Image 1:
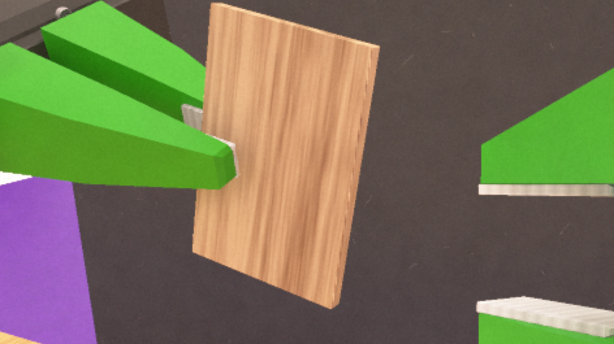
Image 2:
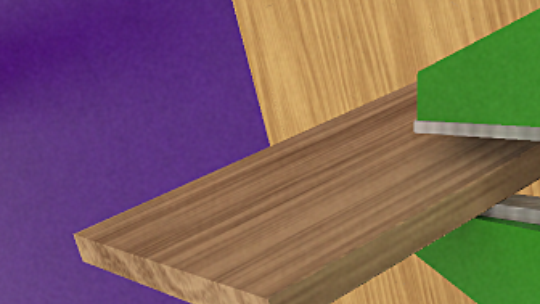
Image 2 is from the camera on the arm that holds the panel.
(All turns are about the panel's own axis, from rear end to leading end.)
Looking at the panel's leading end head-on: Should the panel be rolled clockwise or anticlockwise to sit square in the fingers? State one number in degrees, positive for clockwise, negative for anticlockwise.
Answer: -19.5
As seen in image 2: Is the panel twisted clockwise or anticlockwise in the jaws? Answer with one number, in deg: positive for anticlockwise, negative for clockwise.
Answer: 19.5
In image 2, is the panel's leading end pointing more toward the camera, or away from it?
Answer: Away
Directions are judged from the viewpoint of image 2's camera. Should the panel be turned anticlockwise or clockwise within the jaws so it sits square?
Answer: Clockwise
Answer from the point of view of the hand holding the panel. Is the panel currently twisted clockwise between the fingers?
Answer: No
